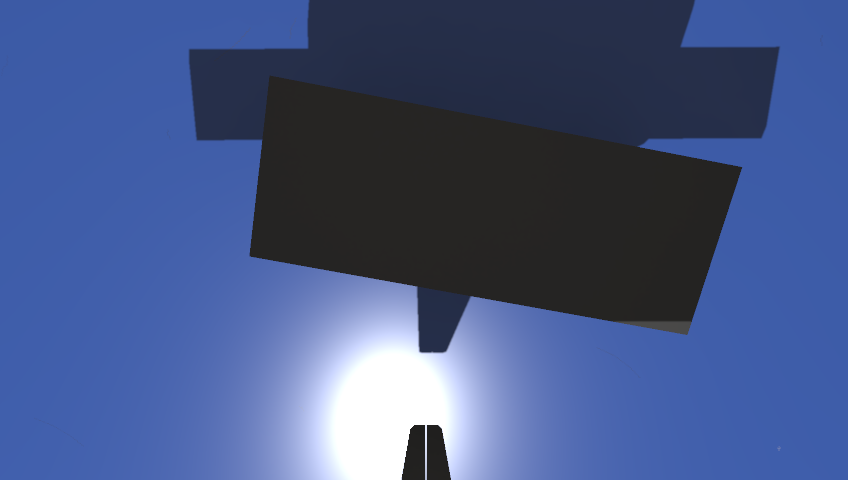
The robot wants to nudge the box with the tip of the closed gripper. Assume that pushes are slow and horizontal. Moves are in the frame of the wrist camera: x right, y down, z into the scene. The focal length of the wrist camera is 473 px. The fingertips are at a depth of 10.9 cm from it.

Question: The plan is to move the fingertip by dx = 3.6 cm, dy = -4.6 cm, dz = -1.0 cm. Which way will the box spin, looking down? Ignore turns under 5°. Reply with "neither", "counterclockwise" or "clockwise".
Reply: counterclockwise
